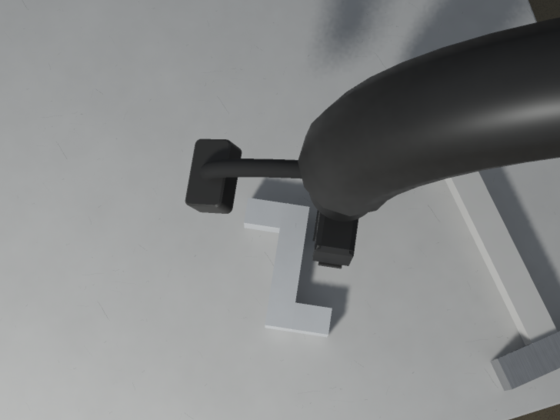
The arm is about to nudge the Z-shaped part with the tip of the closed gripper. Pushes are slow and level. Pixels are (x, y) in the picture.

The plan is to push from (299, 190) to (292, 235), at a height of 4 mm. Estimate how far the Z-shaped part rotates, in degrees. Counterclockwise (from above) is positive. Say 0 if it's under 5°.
0
